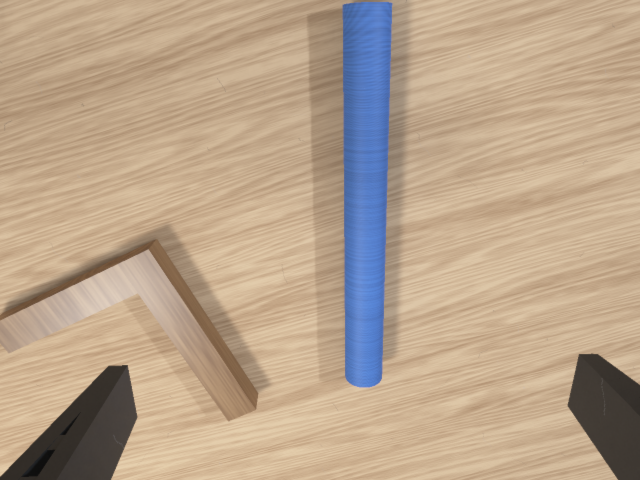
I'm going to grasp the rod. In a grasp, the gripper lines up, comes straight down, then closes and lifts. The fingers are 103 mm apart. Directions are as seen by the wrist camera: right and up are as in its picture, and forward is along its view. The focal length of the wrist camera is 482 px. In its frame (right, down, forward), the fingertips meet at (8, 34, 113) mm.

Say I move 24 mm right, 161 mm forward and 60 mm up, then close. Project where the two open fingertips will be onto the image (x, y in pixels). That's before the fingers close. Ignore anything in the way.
(286, 195) and (467, 192)

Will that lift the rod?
Yes.
